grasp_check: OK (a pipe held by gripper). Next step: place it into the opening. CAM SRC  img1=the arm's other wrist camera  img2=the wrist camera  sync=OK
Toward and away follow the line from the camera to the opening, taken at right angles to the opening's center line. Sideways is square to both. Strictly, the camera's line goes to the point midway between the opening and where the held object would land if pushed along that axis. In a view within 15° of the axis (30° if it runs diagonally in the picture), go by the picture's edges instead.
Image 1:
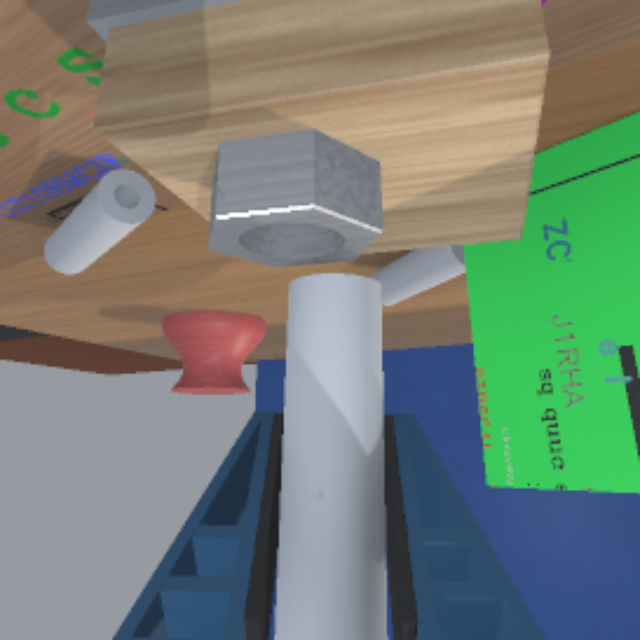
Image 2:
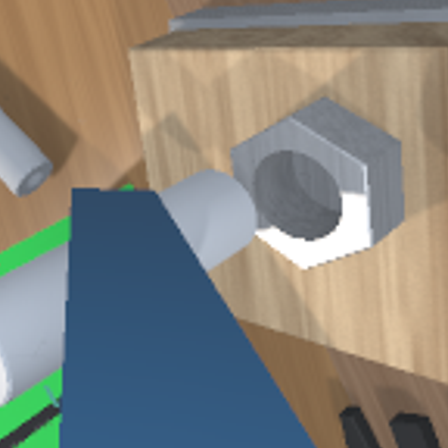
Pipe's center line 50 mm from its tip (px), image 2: (33, 320)
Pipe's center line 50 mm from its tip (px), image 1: (331, 603)

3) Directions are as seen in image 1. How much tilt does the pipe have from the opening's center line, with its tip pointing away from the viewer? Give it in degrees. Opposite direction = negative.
0
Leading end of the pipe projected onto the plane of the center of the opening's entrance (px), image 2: (230, 202)
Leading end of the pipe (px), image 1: (335, 286)

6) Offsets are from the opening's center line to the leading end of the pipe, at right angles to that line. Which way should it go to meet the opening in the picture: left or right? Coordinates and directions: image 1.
Left

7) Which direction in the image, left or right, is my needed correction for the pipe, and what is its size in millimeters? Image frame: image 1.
Left, 7 mm
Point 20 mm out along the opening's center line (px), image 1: (290, 365)
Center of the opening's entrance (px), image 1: (292, 242)
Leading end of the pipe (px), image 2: (218, 210)
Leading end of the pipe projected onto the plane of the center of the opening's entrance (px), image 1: (334, 265)
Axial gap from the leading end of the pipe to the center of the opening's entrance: 4 mm
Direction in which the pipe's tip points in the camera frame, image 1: [0.02, -0.94, 0.35]

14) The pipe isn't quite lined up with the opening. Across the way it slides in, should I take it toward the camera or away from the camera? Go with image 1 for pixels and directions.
toward

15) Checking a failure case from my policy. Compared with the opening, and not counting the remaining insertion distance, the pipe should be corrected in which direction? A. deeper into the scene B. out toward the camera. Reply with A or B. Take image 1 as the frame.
B
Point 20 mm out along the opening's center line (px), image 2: (231, 239)
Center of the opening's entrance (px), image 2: (295, 196)
